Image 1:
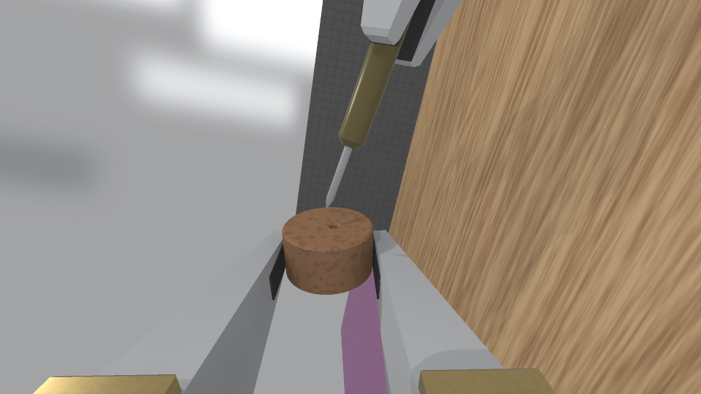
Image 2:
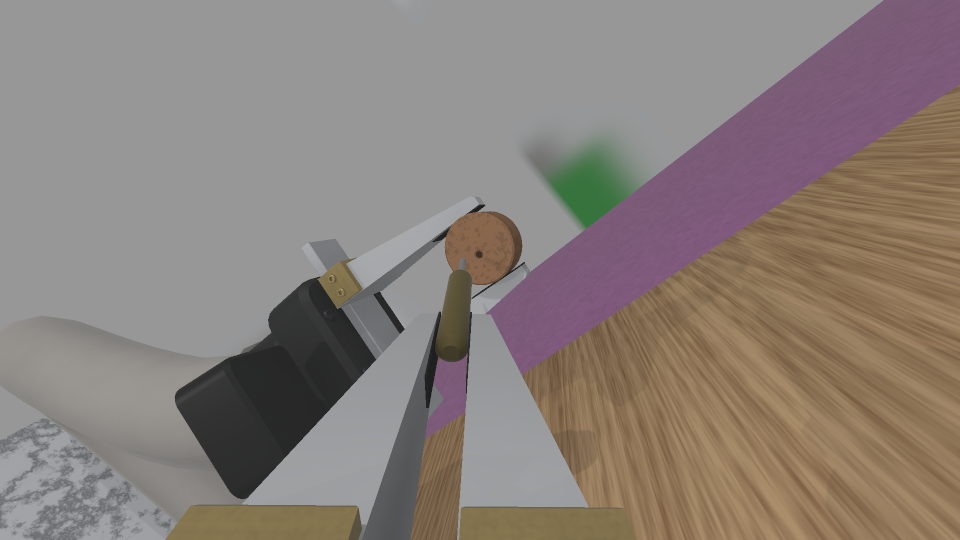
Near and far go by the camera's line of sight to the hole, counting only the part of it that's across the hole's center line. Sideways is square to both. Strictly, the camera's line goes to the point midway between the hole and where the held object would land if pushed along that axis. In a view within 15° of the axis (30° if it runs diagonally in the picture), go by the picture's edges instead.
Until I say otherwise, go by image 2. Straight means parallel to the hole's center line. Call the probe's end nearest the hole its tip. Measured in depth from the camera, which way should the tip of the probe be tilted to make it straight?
Toward the camera

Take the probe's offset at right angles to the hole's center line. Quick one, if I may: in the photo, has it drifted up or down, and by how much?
Up, 2 mm

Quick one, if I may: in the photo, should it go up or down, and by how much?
Down, 2 mm

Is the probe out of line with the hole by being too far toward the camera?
No

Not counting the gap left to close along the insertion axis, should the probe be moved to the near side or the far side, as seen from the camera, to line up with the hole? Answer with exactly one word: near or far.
near

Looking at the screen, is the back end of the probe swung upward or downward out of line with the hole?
downward

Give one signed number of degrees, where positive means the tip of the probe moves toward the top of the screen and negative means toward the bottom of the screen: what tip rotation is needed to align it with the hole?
-18

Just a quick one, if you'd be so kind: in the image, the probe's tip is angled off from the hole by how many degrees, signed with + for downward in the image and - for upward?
-18°
